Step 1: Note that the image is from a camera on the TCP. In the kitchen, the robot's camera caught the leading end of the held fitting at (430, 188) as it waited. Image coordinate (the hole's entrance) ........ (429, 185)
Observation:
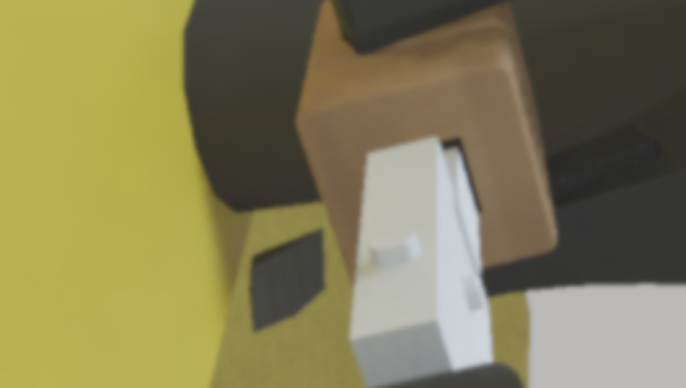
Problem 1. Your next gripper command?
It's lined up and straight, so guide it straight in.

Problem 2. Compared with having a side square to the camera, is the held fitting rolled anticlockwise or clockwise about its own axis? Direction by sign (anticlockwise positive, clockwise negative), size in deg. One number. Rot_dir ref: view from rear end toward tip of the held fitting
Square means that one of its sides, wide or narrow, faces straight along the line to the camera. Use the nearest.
16

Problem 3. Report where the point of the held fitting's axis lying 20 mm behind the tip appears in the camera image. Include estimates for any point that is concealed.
(429, 309)

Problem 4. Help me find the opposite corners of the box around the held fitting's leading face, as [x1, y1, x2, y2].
[382, 145, 476, 229]

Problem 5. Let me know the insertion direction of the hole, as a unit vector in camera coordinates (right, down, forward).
[-0.01, -0.46, 0.89]

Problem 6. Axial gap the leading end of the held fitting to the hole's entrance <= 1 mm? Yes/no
yes

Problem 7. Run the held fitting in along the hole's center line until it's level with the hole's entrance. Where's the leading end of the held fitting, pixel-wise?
(430, 187)
